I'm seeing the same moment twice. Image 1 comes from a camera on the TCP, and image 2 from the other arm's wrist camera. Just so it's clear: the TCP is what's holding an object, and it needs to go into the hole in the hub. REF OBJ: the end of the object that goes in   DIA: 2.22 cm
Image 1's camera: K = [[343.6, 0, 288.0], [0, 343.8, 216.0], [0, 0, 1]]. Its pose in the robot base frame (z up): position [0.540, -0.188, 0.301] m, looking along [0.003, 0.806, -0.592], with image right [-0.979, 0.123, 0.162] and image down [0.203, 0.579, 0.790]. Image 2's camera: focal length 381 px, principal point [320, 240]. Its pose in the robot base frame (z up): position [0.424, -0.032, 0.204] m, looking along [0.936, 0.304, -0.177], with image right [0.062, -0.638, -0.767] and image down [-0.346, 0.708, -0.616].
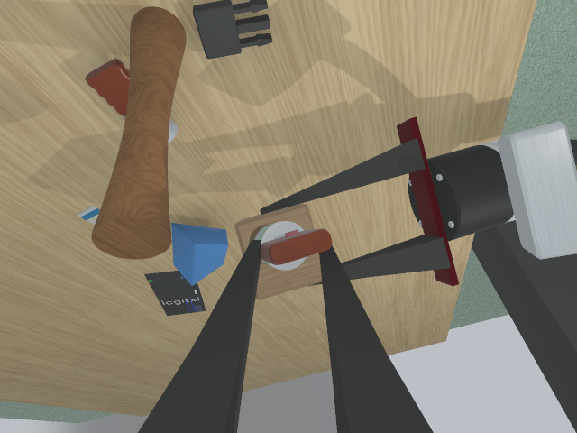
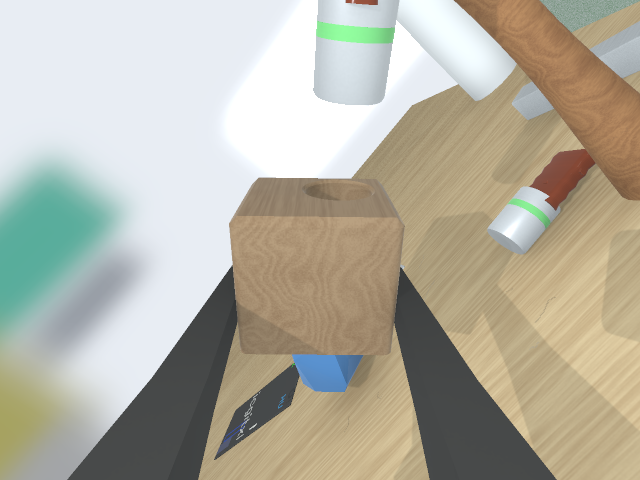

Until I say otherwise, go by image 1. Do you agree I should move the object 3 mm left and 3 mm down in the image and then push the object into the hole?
No. Tilt the object's tail end 8.5 degrees left and 5.6 degrees down in the image, pivoting on its tip. Then make that move, and guide it straight in.
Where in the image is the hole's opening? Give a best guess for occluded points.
[268, 243]
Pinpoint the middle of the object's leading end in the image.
[274, 244]
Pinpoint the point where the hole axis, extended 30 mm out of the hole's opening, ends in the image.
[268, 249]
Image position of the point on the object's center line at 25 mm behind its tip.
[284, 245]
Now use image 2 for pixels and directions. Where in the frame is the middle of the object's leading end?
[348, 96]
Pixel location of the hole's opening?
[338, 189]
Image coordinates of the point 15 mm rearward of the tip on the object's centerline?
[354, 42]
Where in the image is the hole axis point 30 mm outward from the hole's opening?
[341, 99]
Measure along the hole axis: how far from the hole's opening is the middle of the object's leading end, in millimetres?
31 mm
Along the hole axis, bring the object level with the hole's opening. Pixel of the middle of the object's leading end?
[344, 192]
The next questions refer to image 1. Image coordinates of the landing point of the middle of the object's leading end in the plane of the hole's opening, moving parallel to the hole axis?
[273, 239]
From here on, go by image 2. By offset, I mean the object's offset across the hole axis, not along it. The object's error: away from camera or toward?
Toward the camera.
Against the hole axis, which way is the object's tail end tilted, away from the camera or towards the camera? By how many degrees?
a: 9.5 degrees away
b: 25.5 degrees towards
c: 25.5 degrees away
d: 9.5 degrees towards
d
